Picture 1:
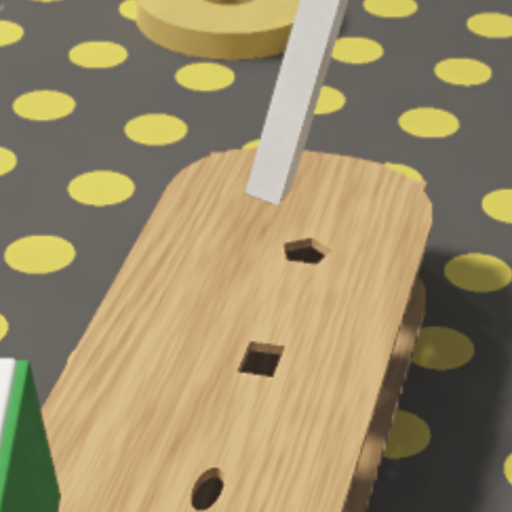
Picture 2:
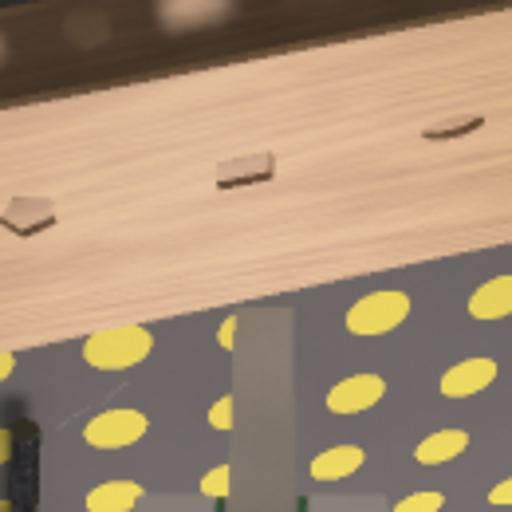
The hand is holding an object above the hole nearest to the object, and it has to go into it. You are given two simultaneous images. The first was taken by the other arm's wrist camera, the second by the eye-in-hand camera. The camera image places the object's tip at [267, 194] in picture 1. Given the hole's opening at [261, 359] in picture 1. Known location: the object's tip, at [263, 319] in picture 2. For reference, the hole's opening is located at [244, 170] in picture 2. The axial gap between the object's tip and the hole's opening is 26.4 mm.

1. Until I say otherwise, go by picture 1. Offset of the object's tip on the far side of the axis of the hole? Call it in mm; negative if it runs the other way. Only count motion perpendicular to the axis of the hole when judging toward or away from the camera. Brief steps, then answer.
Picture 1: tip at [267, 194], hole at [261, 359]
Picture 2: tip at [263, 319], hole at [244, 170]
Let g be the gap along the axis, d the offset away from picture 1's camera, and s the offset to the right in picture 1
s ≈ 0.8 mm
In picture 1 it looks 23.6 mm out along the axis: 0.8 g + 0.59 d = 23.6
In picture 2 it looks -4.1 mm across the axis (right is positive): -1.0 d - 0.03 s = -4.1
Solving: g = 26.5 mm, d = 4.1 mm
=> 4.1
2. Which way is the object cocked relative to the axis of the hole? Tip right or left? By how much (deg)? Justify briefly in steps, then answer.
Tip at [267, 194]
20 mm back along its center line: [306, 63]
If it were straight, that would be at [268, 68]
The difference has a component of 38.1 px right
At about 7.27 px/mm, that's 38.1 / 7.27 = 5.2 mm
Its rear end leans asin(5.2 / 20) = 15° that way, so its tip points left
=> Left, 15°
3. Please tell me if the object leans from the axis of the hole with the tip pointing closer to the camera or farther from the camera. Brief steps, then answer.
If it were straight, the object would be seen about 59° from end-on
It's seen about 71° from end-on
Its rear end leans 71 - 59 = 12° farther from the camera, so its tip points closer to the camera
=> Closer
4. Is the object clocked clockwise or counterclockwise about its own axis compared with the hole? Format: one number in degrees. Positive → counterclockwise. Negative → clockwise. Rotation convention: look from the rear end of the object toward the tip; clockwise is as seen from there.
-3
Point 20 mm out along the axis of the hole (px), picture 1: [261, 247]
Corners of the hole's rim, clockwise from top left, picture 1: [250, 340], [285, 346], [273, 377], [236, 372]
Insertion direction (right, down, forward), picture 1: [-0.05, 0.78, 0.63]
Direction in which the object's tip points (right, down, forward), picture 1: [-0.30, 0.86, 0.42]
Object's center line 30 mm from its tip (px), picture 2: [262, 482]
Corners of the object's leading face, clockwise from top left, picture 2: [237, 306], [289, 306], [289, 331], [238, 331]
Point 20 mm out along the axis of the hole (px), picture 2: [281, 275]
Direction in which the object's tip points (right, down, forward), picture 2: [0.00, -0.75, 0.66]
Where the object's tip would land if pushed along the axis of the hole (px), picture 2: [216, 177]
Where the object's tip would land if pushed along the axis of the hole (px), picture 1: [266, 343]
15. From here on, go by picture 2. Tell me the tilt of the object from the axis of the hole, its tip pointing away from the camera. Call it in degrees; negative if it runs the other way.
15
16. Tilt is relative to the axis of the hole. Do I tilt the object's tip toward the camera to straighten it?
Yes.
